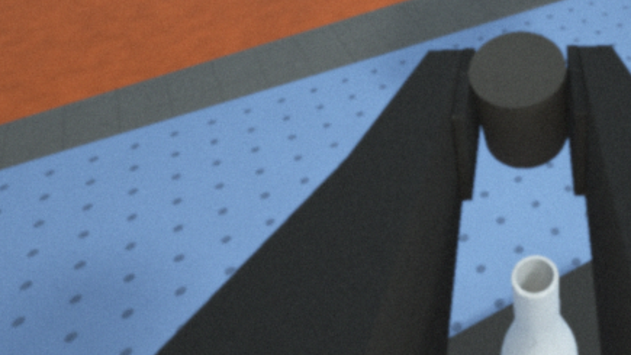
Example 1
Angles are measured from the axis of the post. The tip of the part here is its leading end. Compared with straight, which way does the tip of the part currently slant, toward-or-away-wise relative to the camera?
Away from the camera
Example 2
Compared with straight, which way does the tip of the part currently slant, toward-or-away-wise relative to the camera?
Away from the camera
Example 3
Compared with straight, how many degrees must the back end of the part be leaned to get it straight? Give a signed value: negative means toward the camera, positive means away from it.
+15.2°
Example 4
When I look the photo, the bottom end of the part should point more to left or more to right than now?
left
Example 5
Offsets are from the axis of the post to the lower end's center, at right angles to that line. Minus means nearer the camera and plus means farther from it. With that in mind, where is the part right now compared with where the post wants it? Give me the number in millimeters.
+1.0 mm
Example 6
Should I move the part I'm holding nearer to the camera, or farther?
I should move it nearer.
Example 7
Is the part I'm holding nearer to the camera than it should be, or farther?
It's farther than it should be.
